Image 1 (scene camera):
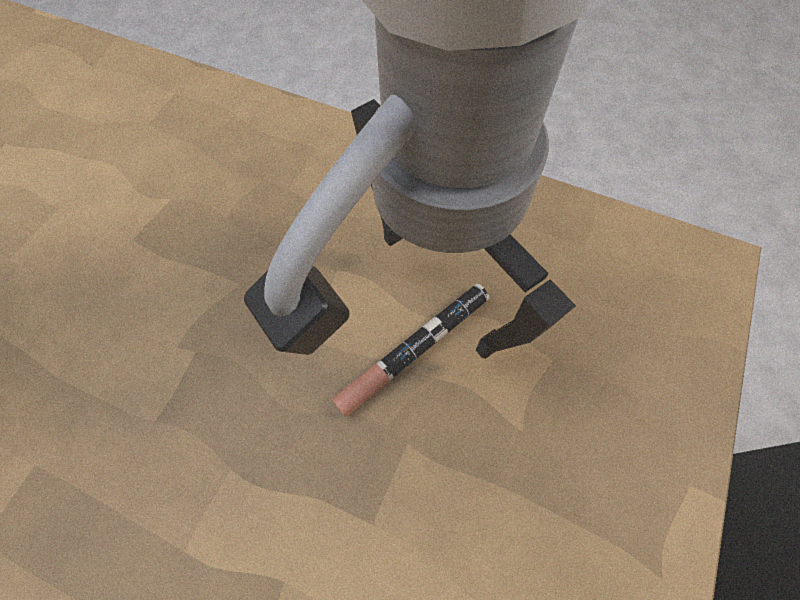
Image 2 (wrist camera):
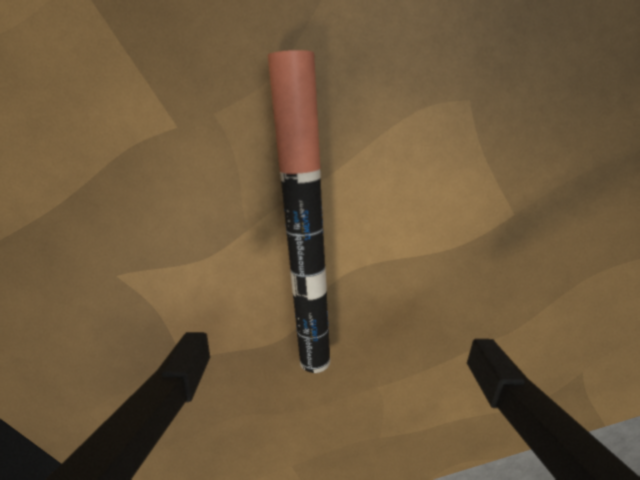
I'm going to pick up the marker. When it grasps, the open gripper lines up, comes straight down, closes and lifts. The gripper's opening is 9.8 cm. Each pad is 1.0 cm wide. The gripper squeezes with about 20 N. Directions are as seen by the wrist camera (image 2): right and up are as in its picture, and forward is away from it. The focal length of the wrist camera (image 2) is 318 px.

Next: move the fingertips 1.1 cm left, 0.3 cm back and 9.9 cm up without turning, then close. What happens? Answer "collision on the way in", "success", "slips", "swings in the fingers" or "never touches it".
success

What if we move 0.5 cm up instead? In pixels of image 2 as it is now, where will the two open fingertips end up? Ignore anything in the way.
(209, 332) and (469, 338)

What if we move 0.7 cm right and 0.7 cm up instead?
(228, 327) and (487, 333)
